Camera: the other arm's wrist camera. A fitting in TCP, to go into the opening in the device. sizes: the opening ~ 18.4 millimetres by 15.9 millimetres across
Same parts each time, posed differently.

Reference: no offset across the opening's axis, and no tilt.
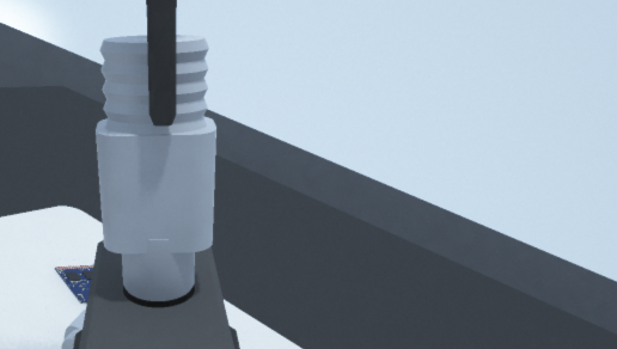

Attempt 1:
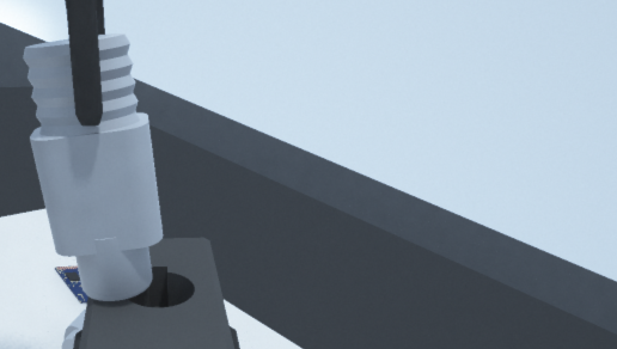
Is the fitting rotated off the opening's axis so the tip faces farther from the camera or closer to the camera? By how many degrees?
1.5 degrees closer
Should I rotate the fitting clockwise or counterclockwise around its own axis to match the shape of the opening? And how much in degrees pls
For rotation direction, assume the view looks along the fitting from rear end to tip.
1.3 degrees clockwise
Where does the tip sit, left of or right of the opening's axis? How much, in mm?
9 mm left
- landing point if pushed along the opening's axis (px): (118, 289)

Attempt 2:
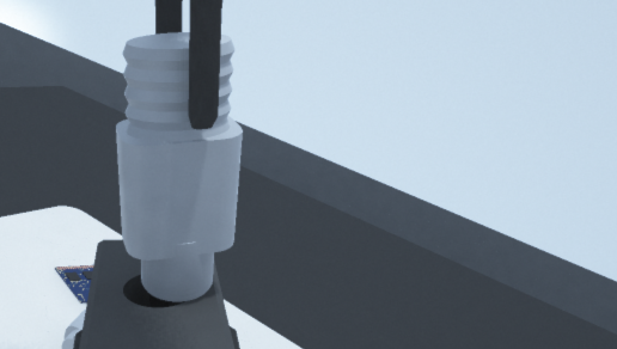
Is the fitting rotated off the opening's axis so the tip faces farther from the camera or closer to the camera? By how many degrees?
5.7 degrees farther
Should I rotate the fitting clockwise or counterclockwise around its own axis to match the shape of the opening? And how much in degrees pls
11.0 degrees clockwise
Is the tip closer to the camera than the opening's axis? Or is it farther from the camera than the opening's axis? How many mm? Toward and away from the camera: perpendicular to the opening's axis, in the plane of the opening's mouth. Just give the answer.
0 mm
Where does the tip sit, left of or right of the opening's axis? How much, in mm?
4 mm right
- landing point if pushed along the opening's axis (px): (177, 287)

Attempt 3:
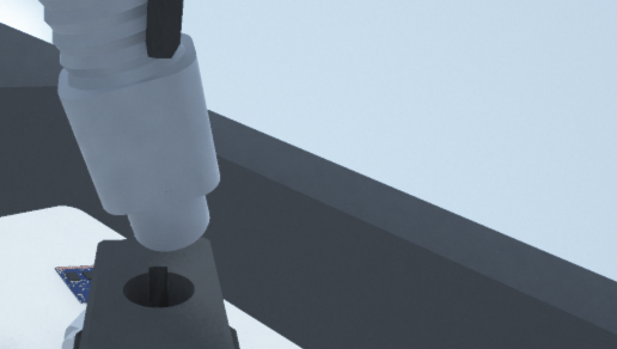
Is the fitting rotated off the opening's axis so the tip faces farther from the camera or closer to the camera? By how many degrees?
17.3 degrees farther
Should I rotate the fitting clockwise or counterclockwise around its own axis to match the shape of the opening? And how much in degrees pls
1.3 degrees clockwise
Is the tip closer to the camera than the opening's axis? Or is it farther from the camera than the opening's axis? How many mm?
3 mm closer
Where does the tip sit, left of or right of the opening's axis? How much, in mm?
3 mm right
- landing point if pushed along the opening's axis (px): (172, 294)

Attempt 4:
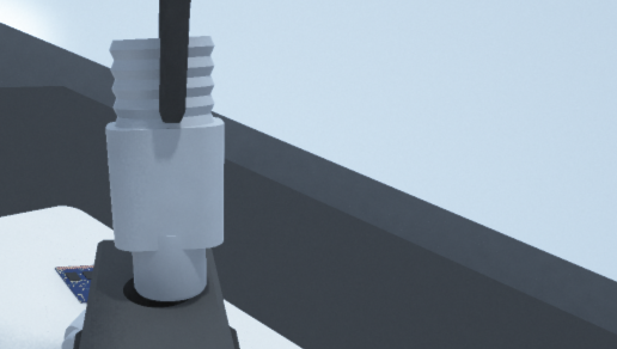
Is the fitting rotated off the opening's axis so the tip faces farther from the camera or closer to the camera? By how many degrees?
6.0 degrees closer
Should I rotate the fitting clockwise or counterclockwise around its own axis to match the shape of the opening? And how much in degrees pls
0.0 degrees
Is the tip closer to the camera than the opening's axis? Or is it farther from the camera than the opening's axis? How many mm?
1 mm closer
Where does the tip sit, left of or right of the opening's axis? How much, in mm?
3 mm right
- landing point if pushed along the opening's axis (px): (170, 291)
